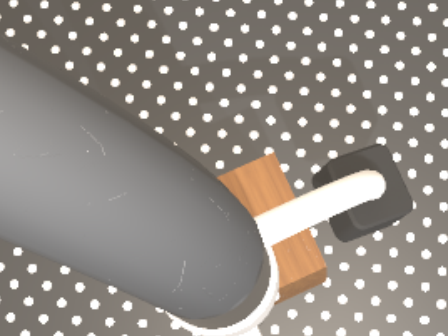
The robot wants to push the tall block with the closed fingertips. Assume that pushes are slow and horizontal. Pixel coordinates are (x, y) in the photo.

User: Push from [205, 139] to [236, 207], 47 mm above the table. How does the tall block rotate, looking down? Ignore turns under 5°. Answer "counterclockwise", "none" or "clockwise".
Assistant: counterclockwise
